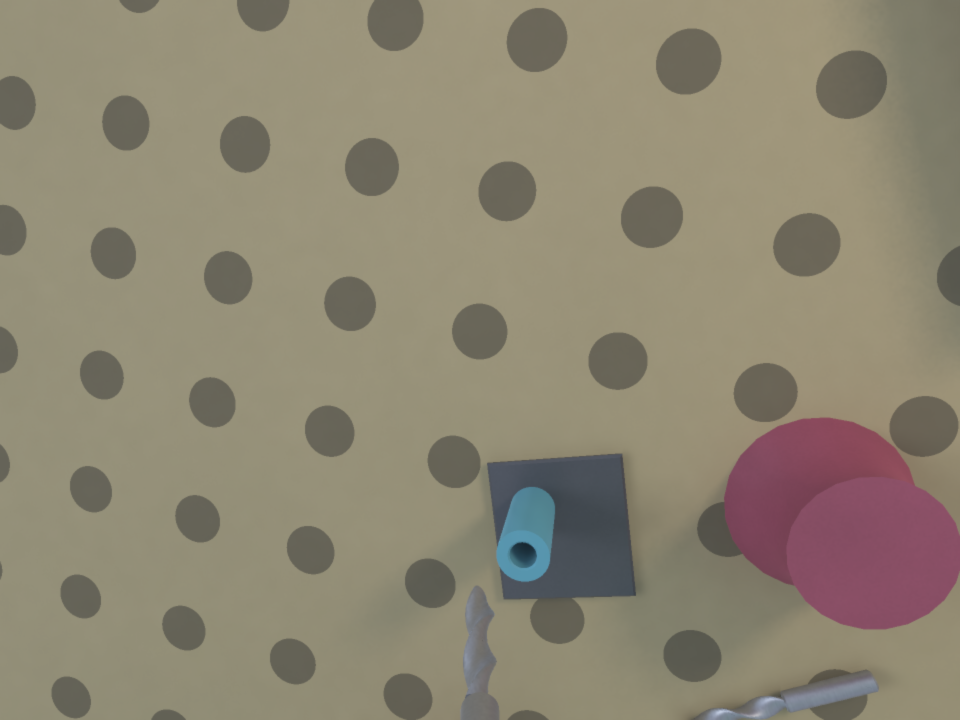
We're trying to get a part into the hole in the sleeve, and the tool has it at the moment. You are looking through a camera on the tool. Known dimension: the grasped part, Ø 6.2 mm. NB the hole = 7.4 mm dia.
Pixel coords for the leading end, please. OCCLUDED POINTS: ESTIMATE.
(480, 598)

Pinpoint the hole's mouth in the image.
(522, 556)

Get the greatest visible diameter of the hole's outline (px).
28 px

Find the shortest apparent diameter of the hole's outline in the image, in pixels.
25 px

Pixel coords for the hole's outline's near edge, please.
(526, 543)

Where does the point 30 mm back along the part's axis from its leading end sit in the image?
(480, 691)

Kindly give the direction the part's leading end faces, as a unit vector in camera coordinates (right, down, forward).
[0.00, -0.12, 0.99]

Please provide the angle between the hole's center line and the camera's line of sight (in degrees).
26 degrees

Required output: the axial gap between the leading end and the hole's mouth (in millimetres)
31 mm

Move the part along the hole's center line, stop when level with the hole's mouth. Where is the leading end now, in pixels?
(499, 538)

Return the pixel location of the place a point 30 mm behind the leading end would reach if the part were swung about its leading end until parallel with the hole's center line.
(450, 690)

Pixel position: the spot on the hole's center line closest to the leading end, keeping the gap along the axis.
(509, 620)

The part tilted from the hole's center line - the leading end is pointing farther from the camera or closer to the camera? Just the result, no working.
farther

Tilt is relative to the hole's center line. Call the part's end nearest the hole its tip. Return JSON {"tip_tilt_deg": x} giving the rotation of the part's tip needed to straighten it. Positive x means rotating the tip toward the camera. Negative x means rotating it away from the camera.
{"tip_tilt_deg": 2}

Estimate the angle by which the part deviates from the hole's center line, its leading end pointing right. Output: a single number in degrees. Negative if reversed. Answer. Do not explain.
-9

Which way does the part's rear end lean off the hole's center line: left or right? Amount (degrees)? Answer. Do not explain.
right, 9 degrees

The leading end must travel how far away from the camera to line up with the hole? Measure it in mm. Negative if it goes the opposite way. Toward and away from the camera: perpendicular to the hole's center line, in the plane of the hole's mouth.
+3

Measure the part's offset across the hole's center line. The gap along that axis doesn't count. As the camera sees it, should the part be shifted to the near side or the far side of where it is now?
the far side
